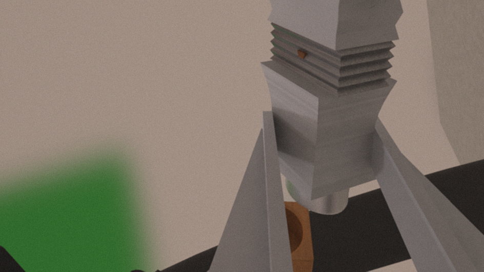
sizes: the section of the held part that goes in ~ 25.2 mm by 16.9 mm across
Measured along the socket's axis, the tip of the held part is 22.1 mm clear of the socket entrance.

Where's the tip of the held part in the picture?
[315, 192]
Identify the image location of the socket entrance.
[279, 227]
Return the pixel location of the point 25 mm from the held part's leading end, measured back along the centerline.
[320, 123]
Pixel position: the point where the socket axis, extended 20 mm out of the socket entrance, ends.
[282, 183]
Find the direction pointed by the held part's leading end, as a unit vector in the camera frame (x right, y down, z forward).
[0.00, 0.88, 0.47]
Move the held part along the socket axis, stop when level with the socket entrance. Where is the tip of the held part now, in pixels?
[308, 243]
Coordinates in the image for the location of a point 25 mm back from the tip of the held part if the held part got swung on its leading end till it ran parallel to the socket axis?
[323, 125]
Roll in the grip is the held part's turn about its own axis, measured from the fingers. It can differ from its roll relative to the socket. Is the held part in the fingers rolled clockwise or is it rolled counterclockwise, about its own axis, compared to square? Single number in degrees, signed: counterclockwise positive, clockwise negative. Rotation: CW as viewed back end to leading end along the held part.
27
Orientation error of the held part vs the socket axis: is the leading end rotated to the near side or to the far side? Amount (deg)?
3 degrees to the near side
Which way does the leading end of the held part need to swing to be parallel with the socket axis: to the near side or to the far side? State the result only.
far side
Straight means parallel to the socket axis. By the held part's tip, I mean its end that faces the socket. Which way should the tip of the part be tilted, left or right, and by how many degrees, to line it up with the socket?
Left, 2 degrees
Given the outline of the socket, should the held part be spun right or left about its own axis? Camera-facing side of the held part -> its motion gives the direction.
left
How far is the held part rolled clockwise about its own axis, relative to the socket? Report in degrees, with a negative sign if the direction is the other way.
-30
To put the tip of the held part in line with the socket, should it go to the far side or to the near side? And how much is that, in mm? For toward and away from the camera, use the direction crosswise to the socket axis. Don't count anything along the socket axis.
6.2 mm to the far side
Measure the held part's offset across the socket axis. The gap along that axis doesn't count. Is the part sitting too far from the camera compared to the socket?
No
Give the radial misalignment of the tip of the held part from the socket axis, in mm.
12.5
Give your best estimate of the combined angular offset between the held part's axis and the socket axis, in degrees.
3
